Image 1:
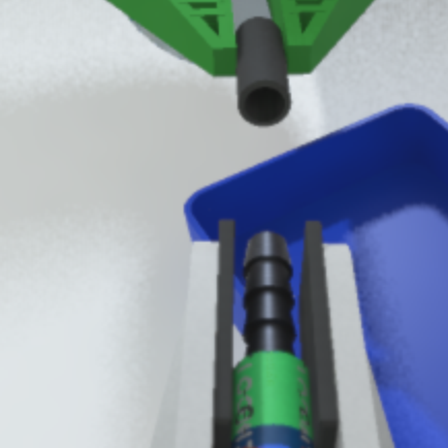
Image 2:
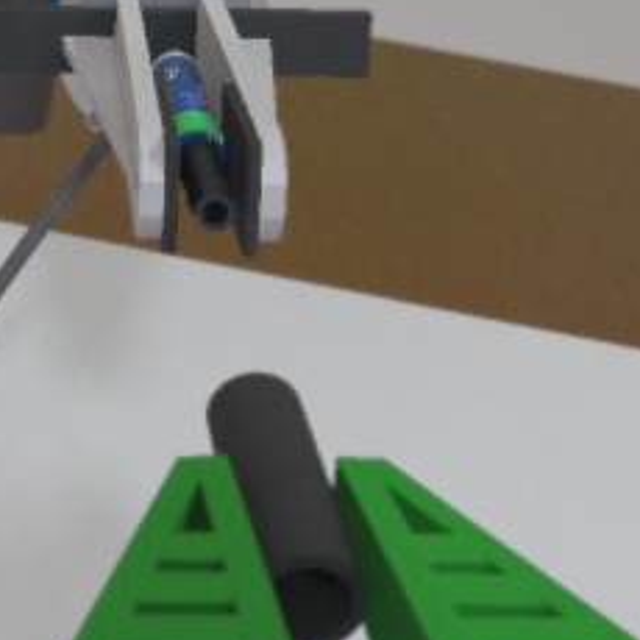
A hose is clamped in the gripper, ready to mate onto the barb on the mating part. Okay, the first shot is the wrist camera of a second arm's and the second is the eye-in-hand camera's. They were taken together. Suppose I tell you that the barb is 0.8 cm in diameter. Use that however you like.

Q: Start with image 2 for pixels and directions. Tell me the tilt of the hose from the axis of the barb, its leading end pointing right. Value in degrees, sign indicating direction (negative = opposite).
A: -1
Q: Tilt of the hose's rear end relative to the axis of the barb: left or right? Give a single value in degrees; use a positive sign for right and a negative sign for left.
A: +1
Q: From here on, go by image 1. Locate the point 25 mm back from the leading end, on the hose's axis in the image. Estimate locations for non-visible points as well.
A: (259, 47)
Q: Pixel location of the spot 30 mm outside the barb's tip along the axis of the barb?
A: (264, 133)
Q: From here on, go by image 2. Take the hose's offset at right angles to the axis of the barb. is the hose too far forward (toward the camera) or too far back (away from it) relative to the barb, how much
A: too far back, 5.5 mm
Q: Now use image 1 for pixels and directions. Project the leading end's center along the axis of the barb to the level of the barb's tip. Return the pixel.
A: (268, 271)
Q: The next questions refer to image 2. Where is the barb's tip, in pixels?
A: (215, 212)
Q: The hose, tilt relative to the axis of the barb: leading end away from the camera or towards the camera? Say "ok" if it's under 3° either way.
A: Towards
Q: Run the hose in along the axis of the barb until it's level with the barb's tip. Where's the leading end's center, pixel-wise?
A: (210, 247)
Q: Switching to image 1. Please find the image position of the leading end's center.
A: (264, 104)
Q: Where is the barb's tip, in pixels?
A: (267, 245)
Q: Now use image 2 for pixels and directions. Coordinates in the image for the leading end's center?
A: (253, 412)
